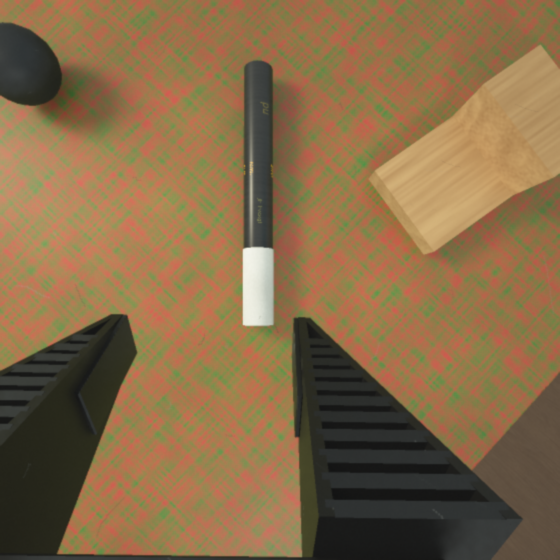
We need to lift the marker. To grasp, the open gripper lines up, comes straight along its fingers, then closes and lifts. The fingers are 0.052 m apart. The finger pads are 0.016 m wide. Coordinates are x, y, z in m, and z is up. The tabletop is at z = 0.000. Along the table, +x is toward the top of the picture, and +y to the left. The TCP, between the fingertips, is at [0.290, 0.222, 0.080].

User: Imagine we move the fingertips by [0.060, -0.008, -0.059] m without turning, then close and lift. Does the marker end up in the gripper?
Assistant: No
